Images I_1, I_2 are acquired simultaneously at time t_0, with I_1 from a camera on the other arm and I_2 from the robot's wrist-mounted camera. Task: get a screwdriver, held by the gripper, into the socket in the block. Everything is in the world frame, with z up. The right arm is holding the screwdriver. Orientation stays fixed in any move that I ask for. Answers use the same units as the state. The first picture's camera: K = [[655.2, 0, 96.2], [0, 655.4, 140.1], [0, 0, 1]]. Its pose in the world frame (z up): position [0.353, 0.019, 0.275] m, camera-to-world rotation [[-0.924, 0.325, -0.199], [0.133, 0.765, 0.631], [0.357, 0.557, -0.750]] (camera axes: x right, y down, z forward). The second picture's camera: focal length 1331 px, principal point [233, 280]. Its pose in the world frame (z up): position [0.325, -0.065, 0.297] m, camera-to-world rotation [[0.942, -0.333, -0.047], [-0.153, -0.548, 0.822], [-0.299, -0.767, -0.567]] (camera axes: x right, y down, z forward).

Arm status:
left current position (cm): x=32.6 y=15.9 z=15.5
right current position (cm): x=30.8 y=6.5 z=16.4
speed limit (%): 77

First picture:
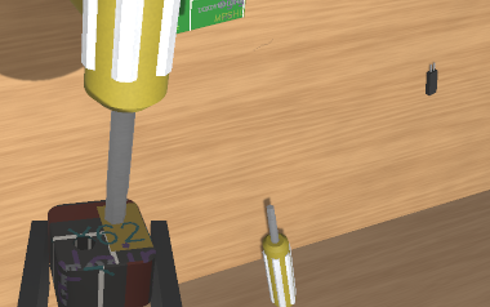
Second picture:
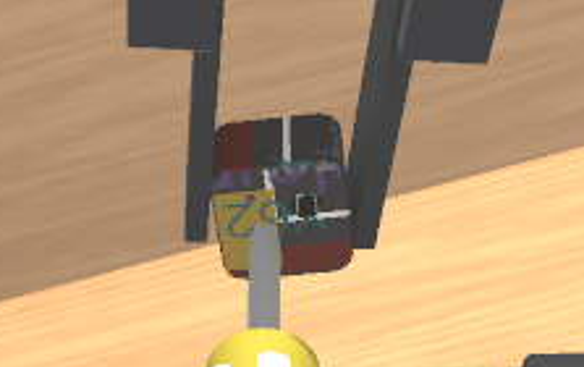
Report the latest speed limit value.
77%
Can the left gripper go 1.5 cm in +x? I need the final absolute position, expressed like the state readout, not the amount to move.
x=34.1 y=15.9 z=15.5
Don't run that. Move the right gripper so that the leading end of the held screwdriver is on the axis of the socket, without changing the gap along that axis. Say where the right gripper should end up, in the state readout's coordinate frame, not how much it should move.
x=31.6 y=6.3 z=16.4
